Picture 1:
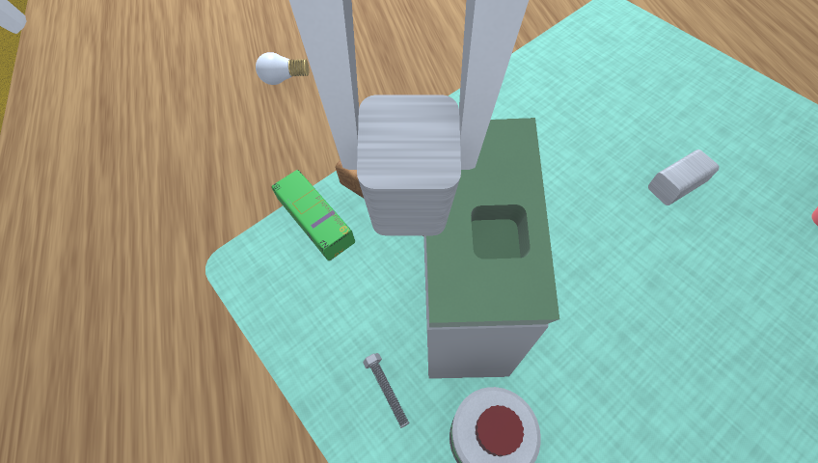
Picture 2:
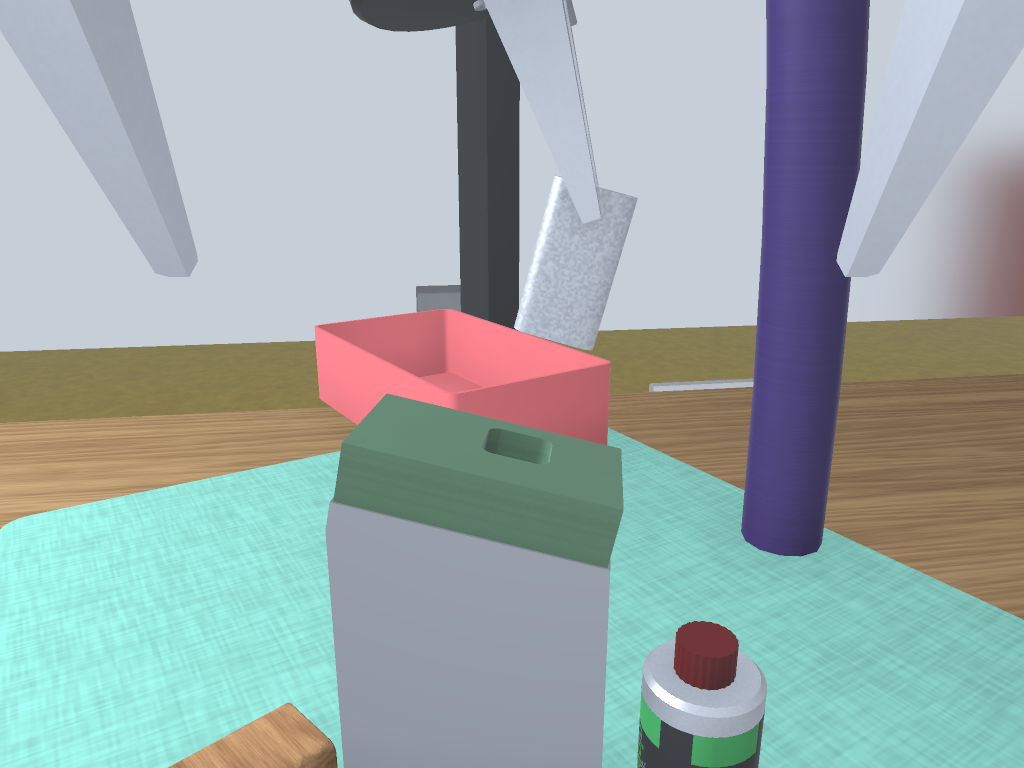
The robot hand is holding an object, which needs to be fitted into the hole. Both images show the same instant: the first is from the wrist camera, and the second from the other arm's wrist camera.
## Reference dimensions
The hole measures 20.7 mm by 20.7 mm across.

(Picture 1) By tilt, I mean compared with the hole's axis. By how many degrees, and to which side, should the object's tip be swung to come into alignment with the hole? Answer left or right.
3 degrees, right
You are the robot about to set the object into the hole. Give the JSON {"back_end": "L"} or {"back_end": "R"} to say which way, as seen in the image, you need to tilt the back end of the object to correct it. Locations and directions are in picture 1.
{"back_end": "L"}
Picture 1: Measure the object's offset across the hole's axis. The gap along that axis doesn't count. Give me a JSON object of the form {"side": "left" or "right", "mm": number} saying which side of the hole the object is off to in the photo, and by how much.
{"side": "left", "mm": 29.8}
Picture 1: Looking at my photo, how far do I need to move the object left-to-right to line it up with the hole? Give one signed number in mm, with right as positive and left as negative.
+29.8 mm
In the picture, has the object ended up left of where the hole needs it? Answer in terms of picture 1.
Yes
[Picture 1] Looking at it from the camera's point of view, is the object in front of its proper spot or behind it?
front
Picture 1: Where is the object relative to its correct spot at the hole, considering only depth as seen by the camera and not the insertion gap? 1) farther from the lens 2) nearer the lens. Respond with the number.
2
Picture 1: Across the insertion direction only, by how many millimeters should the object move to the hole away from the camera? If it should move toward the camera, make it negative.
+12.1 mm
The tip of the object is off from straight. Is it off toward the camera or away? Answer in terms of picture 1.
away
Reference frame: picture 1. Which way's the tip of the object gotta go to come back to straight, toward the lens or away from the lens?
Toward
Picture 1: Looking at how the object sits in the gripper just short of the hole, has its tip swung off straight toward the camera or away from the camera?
Its tip has swung 2° away from the camera.
